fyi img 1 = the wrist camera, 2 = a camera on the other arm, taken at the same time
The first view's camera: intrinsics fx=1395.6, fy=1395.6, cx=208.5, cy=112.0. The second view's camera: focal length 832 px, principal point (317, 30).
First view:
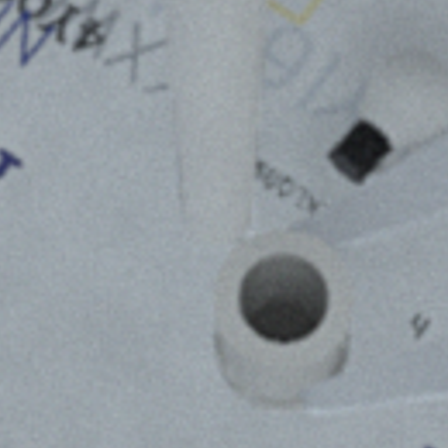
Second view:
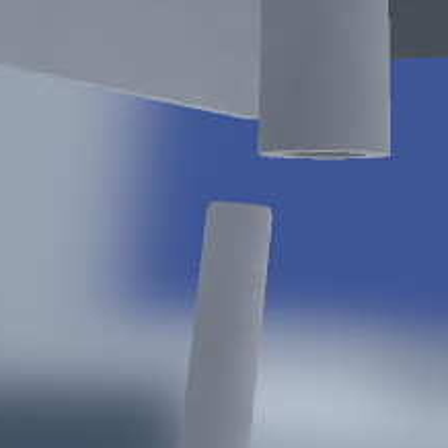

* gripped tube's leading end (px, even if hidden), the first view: (217, 214)
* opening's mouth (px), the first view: (283, 298)
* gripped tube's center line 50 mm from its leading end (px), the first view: (215, 45)
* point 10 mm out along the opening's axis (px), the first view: (284, 284)
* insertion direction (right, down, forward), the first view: [0.04, 0.30, 0.95]
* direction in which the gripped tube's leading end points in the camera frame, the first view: [0.01, 0.39, 0.92]
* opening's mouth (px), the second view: (324, 154)
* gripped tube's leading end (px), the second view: (240, 205)
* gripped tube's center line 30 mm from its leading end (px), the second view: (215, 434)
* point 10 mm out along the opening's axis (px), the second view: (324, 228)
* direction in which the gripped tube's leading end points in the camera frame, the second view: [0.08, -0.96, 0.27]
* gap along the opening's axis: 7 mm
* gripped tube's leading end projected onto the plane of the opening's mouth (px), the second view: (241, 156)
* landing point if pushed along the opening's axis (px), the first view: (219, 226)
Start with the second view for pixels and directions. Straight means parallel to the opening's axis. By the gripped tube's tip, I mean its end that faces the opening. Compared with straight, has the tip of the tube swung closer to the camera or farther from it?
farther
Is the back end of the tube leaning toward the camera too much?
Yes
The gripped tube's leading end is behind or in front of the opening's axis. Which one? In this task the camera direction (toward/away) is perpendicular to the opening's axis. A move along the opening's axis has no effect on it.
behind
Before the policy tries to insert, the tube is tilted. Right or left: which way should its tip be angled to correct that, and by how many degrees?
Left, 5 degrees
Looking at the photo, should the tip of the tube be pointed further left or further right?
It should be pointed further left.
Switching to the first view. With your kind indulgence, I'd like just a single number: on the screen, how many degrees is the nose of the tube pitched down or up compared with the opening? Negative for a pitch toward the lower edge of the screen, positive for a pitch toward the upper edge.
-5°
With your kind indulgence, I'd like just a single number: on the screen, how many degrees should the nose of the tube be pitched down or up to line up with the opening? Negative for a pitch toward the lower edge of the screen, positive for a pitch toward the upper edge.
+5°
